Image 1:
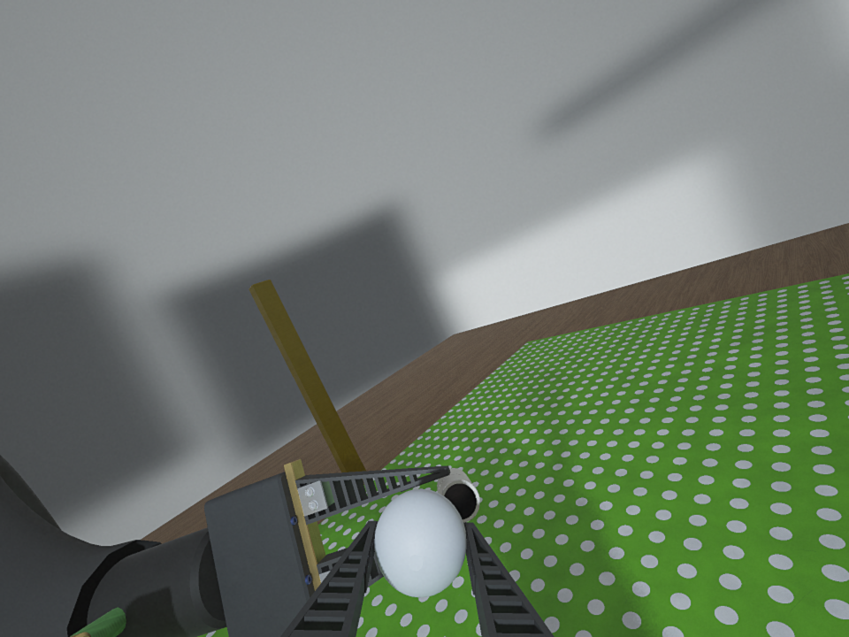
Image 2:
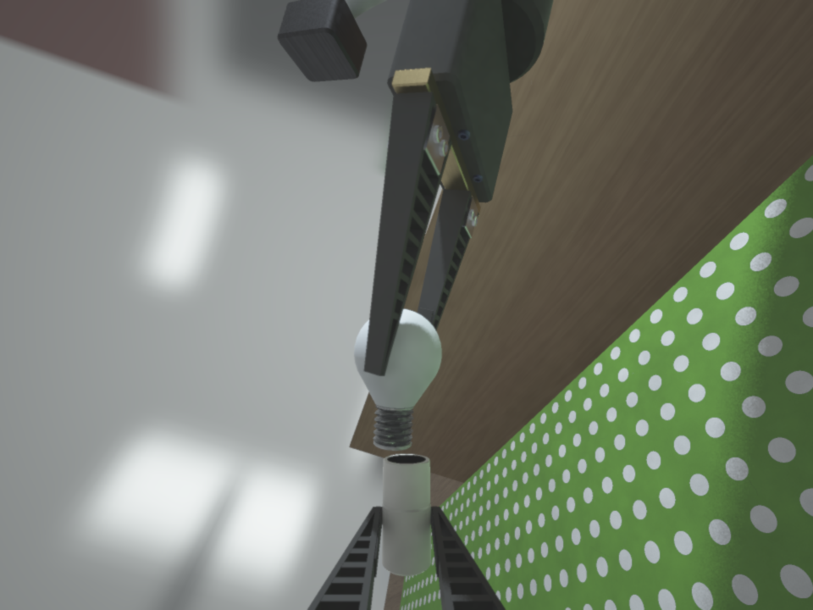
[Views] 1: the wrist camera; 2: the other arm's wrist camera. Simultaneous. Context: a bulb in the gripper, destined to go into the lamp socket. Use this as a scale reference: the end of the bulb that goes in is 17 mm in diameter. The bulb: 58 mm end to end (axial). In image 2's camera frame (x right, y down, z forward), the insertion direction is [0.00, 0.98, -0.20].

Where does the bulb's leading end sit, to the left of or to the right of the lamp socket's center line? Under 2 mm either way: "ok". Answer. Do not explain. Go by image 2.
Left

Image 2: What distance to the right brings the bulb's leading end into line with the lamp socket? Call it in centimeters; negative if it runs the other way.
0.63

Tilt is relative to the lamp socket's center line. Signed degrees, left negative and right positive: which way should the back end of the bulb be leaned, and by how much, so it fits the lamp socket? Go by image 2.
-3°

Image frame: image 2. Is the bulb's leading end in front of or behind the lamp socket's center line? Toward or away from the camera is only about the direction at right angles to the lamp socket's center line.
In front

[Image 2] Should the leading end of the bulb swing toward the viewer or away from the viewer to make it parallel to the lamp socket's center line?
Toward

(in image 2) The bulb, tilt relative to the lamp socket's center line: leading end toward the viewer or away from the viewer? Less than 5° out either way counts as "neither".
Away
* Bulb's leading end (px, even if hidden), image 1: (427, 505)
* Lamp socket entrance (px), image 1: (460, 501)
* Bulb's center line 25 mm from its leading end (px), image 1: (423, 525)
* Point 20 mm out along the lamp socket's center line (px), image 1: (464, 511)
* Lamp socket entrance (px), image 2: (406, 459)
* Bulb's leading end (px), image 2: (392, 444)
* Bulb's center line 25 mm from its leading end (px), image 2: (396, 385)
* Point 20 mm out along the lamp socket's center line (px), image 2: (406, 414)
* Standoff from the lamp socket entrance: 0.95 cm
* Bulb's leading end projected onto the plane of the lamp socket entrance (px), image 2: (392, 468)
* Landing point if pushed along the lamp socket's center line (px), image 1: (427, 501)
